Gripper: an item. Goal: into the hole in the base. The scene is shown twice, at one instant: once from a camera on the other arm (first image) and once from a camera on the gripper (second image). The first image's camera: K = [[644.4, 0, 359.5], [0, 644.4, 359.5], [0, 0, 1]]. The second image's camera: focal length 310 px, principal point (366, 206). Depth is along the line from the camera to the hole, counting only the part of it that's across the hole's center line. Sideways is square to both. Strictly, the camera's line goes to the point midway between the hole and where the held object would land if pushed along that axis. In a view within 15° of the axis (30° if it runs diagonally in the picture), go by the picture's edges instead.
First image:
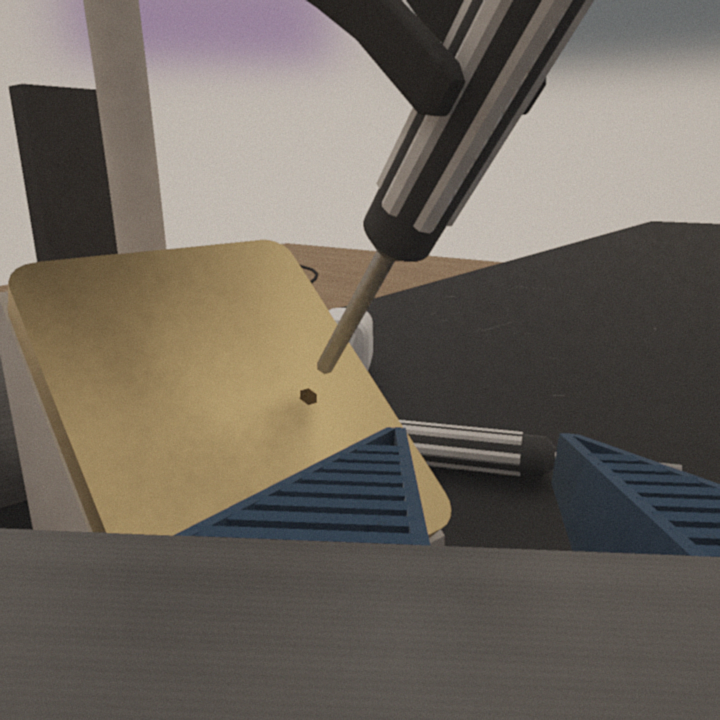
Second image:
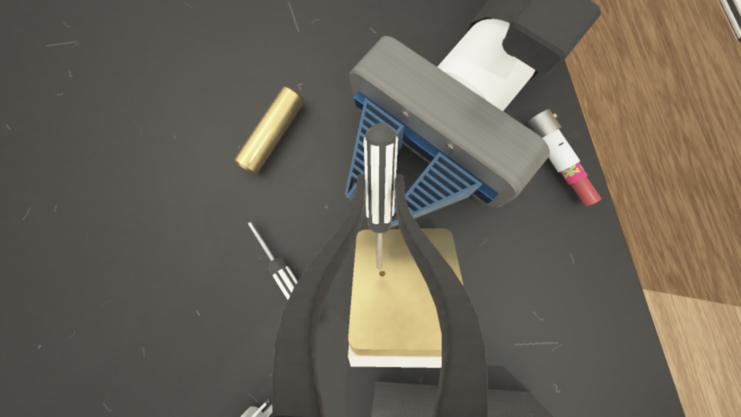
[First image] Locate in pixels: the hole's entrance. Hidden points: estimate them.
(308, 396)
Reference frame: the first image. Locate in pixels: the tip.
(324, 368)
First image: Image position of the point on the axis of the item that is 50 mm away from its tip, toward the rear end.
(428, 178)
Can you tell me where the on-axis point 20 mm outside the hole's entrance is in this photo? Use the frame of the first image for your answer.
(343, 339)
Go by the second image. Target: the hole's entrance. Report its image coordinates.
(382, 273)
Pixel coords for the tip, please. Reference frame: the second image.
(379, 267)
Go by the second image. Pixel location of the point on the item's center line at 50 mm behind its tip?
(380, 207)
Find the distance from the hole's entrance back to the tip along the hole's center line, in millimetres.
8.1 mm
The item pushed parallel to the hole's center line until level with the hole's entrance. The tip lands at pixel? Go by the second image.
(380, 275)
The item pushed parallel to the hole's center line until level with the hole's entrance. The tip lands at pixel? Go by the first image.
(310, 389)
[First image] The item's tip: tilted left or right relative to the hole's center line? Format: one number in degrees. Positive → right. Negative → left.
+2
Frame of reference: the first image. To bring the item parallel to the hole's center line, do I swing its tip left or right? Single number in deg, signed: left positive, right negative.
+2
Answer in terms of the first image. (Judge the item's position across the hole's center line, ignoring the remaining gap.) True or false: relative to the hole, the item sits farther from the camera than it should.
True
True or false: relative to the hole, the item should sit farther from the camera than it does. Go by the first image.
False
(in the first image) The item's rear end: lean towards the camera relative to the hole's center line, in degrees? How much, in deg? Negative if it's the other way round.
+2
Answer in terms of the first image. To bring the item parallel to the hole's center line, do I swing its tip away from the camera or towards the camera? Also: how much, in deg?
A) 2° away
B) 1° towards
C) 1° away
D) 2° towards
D
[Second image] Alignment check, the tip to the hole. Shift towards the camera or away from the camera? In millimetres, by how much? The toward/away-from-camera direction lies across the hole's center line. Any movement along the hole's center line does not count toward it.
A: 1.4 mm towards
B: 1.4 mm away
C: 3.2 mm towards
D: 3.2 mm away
B
